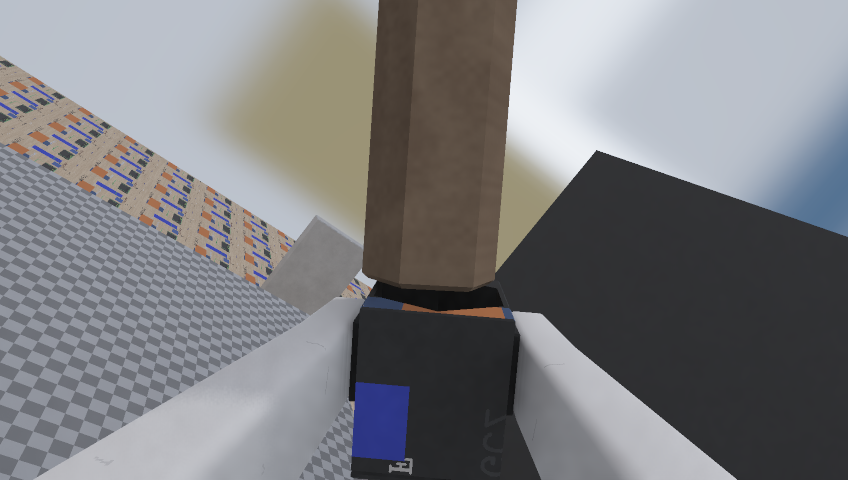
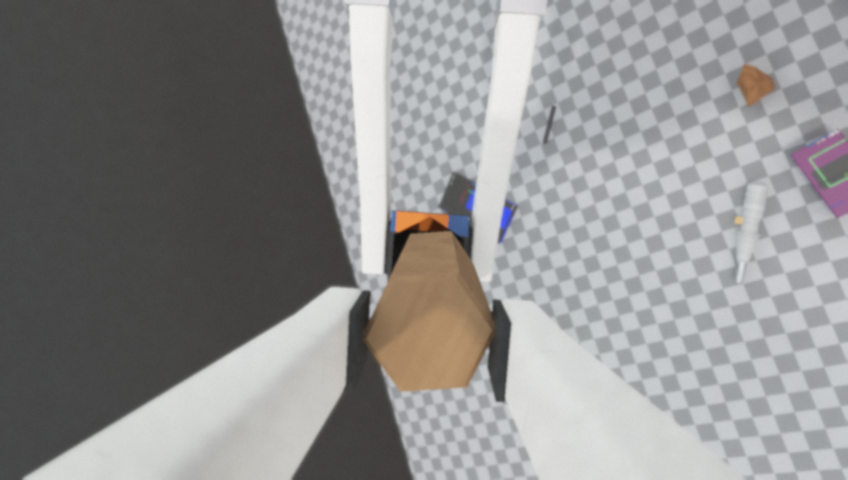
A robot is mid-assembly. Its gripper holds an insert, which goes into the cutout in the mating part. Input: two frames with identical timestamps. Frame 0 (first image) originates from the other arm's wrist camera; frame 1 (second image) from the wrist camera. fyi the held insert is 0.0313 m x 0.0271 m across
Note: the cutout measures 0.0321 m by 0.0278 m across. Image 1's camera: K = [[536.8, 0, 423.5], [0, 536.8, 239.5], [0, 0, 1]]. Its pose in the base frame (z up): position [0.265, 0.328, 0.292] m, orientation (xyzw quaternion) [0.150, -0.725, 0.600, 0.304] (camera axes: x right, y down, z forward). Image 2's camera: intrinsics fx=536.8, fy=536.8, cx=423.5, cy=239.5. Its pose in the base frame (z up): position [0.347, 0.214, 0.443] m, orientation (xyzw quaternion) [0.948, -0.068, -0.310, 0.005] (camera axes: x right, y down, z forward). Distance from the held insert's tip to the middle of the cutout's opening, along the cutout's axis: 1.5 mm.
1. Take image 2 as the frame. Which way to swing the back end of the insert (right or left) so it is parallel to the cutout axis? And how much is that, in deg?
0.0 degrees
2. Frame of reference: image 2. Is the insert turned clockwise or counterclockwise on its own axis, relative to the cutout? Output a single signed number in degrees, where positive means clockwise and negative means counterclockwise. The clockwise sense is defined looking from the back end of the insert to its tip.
21.8
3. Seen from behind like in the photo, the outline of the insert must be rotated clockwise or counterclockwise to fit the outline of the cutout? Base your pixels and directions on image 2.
counterclockwise
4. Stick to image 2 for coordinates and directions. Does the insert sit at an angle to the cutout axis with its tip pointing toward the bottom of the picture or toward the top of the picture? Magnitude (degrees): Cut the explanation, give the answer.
Up, 4.3 degrees
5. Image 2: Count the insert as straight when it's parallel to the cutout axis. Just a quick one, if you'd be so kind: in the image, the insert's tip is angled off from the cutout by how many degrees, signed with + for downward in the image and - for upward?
-4.3°
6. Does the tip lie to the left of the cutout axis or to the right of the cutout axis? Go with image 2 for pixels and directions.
Right
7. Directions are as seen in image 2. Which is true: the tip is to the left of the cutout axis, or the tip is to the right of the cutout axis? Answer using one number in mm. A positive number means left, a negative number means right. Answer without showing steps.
-2.4
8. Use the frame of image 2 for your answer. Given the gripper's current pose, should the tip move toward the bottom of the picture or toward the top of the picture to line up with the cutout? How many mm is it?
Up, 3.7 mm
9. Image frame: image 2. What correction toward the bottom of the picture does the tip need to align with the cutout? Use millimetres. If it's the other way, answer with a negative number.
-3.7
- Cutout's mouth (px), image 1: (439, 291)
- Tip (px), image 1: (428, 280)
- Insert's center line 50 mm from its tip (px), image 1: (444, 62)
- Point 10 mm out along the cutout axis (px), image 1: (442, 248)
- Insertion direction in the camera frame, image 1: [-0.07, 0.99, 0.15]
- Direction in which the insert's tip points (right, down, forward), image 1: [-0.07, 0.99, 0.08]
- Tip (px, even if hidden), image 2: (433, 266)
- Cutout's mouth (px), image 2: (427, 257)
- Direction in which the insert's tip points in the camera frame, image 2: [0.03, -0.12, 0.99]
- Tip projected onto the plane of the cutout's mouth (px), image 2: (433, 266)
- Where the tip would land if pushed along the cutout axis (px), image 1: (428, 287)
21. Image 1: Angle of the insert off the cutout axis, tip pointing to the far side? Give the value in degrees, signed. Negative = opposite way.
-4.3
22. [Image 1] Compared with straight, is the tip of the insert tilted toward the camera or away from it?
The tip is tilted 4.3° toward the camera.
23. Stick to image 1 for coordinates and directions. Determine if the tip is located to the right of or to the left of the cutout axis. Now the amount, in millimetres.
Left, 2.6 mm
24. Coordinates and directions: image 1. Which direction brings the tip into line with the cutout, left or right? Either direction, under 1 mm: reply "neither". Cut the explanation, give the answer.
Right
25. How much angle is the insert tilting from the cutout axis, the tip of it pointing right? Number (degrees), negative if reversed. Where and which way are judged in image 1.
0.2
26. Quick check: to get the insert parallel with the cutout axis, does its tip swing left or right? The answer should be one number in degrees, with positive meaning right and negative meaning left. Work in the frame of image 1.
-0.2
